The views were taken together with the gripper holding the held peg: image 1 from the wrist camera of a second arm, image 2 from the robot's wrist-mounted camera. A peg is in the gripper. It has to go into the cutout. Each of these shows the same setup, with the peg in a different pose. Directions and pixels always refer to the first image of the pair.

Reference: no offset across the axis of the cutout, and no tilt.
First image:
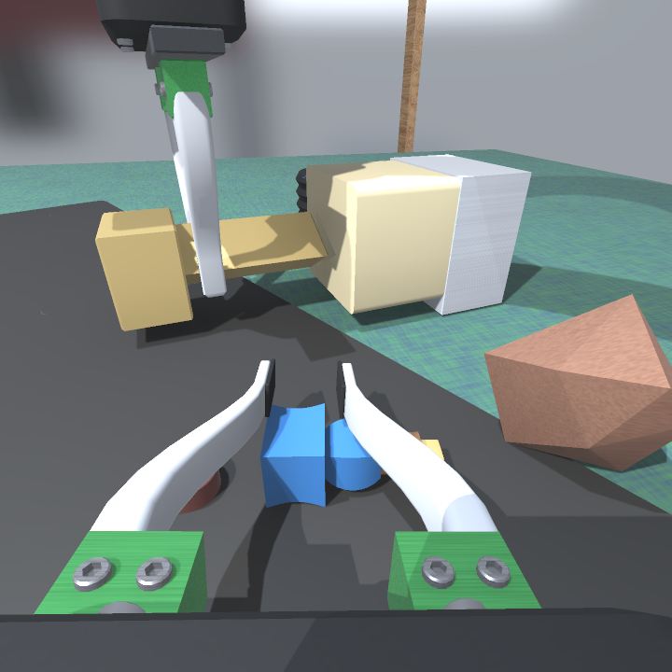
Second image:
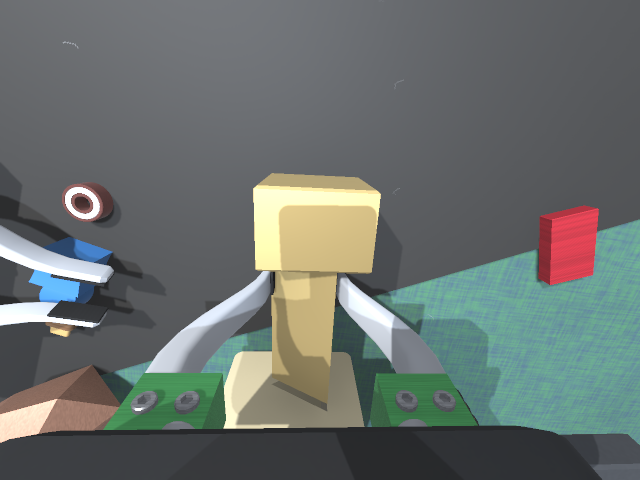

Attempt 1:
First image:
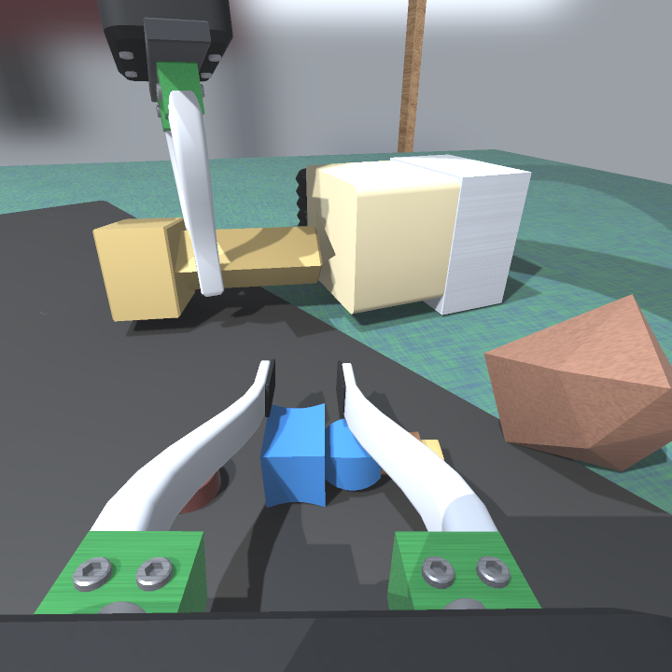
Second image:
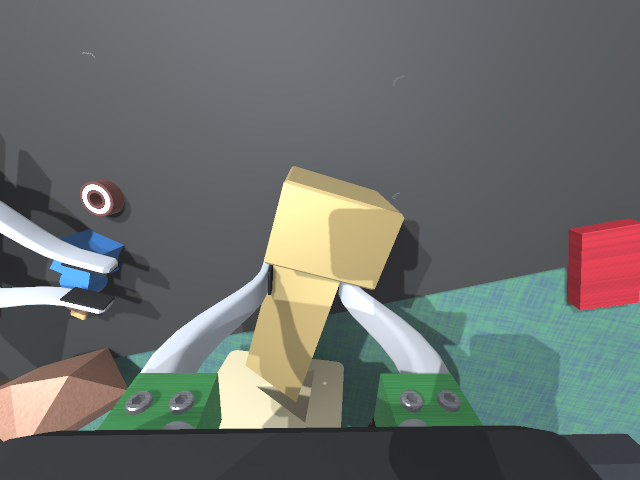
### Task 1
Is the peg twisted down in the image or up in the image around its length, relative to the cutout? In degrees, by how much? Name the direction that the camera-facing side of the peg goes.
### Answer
9° up
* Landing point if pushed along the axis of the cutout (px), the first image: (328, 257)

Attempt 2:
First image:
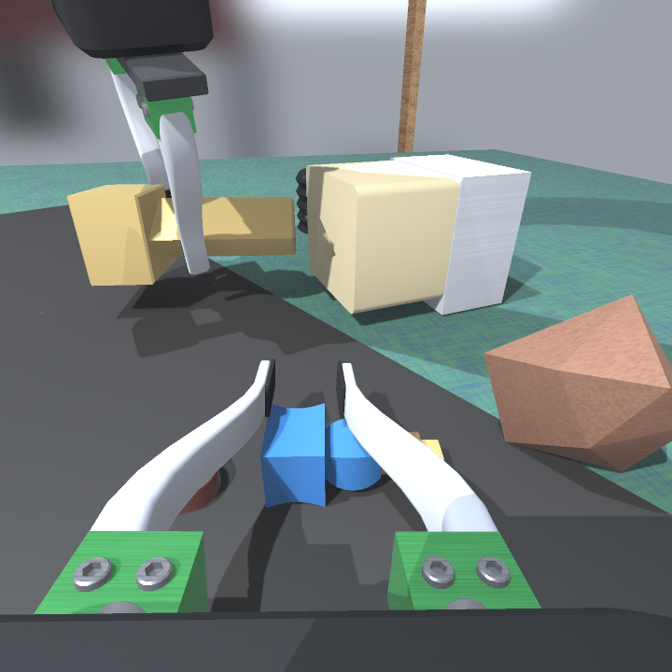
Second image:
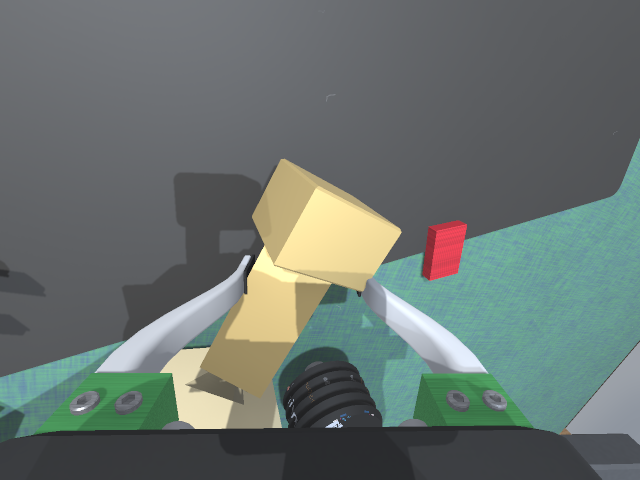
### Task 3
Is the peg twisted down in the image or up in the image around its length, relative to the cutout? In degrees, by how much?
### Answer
4° up
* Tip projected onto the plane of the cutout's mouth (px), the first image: (319, 227)

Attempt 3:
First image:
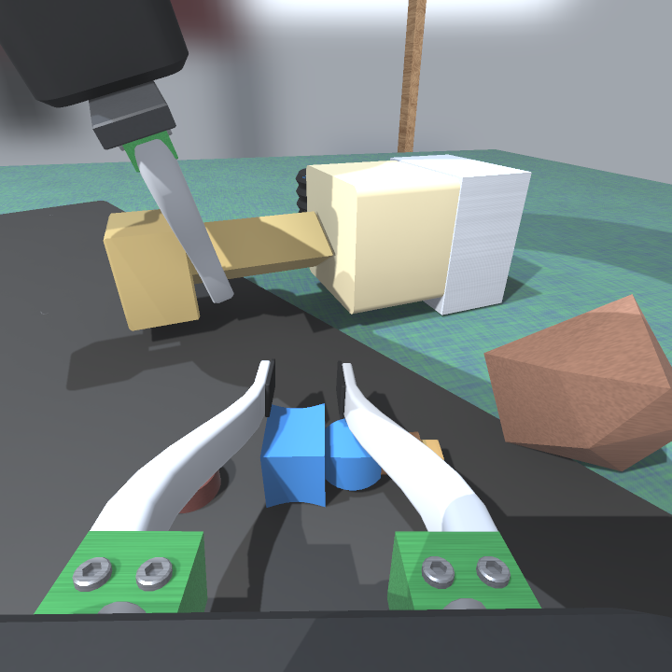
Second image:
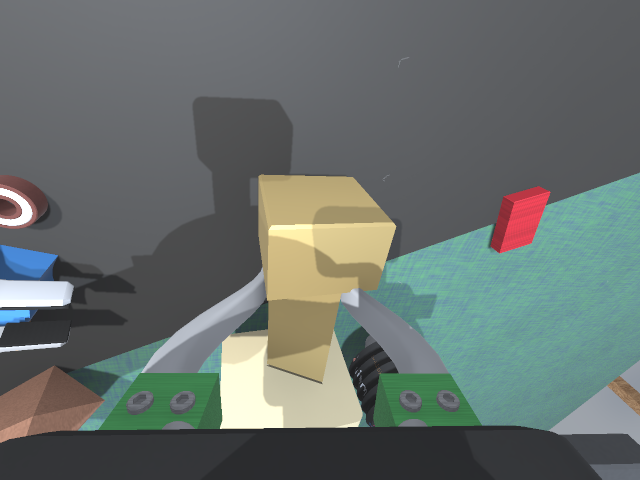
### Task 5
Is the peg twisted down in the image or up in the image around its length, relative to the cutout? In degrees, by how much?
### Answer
0°
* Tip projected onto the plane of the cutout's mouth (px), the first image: (323, 244)
